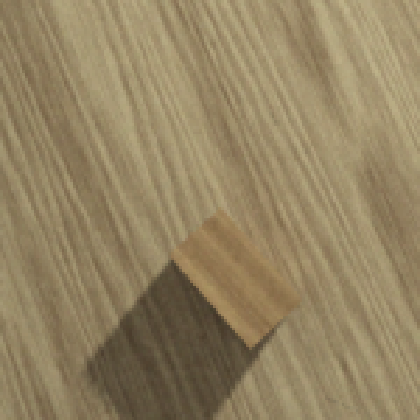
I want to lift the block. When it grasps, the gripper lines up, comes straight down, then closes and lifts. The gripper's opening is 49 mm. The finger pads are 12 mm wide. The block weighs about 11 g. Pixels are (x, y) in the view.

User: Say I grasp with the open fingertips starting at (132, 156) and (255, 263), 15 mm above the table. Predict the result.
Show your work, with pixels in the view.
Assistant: Way in: a finger hits the block at (262, 294).
Answer: A finger hits the block on the way in.
